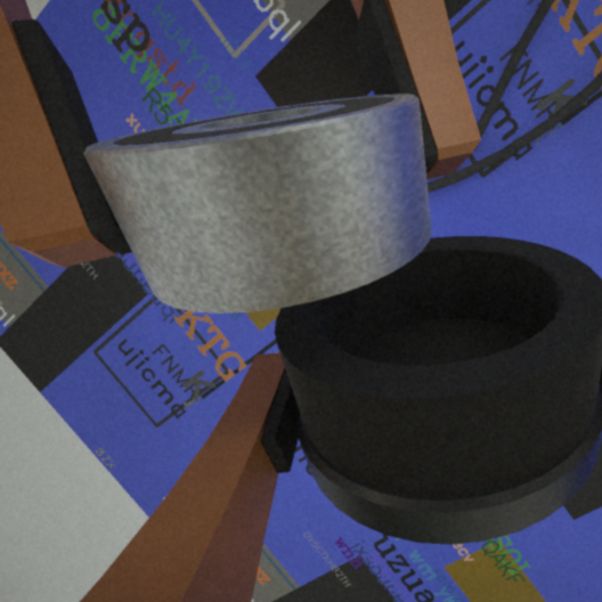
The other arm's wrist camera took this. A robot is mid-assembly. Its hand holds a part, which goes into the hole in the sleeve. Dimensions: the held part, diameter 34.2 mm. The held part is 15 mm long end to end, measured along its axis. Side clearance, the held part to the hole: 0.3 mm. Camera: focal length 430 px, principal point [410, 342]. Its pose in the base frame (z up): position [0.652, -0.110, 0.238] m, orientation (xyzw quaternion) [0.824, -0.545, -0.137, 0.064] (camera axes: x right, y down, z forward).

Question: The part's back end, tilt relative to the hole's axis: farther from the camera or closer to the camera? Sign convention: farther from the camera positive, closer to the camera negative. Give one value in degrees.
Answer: 0

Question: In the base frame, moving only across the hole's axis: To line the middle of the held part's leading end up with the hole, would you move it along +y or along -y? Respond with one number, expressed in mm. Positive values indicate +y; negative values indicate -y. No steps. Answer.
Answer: -14

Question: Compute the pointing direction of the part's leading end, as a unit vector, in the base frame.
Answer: [-0.85, -0.42, -0.32]

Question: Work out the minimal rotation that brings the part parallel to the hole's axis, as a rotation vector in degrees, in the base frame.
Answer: [0, 0, 0]

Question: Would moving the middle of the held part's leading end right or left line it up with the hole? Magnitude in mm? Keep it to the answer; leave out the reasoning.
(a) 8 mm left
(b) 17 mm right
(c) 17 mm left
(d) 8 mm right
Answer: b

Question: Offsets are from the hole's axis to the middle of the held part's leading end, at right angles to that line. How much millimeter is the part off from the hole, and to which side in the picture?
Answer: 17 mm to the left

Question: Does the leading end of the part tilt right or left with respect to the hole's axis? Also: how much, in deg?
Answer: 0°

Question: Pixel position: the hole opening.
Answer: [435, 292]

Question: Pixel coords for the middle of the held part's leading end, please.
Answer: [297, 245]

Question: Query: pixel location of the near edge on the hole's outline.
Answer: [465, 359]

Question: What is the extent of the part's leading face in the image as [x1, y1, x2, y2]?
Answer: [152, 205, 430, 313]

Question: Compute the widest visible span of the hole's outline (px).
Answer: 244

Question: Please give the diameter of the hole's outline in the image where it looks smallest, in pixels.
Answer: 113

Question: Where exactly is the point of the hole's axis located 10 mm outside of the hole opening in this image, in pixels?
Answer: [428, 225]

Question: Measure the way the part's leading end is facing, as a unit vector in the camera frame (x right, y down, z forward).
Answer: [0.12, 0.83, 0.54]

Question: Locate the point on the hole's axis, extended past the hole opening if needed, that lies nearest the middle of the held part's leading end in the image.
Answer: [428, 219]

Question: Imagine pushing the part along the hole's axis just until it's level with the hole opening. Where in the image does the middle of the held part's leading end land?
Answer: [317, 319]
